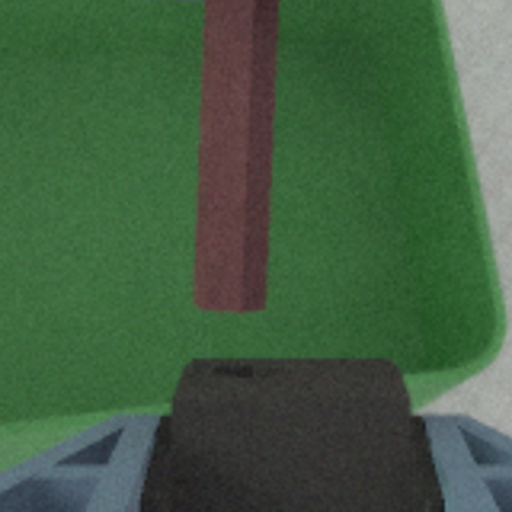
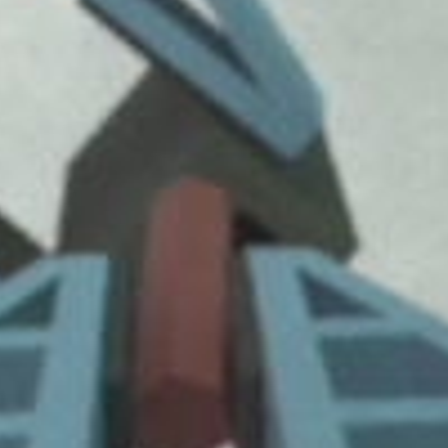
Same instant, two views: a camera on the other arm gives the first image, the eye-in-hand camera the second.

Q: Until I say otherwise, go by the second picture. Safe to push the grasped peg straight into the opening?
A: No. Tilt the grasped peg's rear end 2.2° right, pivoting on its leading end. Twist it 19.8° clockwise, as seen from its rear end. Move the grasped peg 3.7 mm right and 6.7 mm to the far side. Then slide it straight in.
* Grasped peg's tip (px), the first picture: [229, 307]
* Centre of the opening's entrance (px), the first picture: [252, 370]
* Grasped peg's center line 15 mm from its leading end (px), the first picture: [235, 155]
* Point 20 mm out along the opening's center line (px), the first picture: [252, 177]
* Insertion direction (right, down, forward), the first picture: [0.00, 1.00, 0.07]
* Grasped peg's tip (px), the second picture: [191, 213]
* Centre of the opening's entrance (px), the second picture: [237, 256]
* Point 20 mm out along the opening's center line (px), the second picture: [246, 329]
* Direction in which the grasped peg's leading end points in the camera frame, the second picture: [0.02, -0.20, 0.98]
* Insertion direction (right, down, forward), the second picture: [-0.01, -0.17, 0.99]
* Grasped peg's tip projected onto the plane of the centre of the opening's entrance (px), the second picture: [190, 189]
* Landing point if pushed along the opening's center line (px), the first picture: [229, 383]
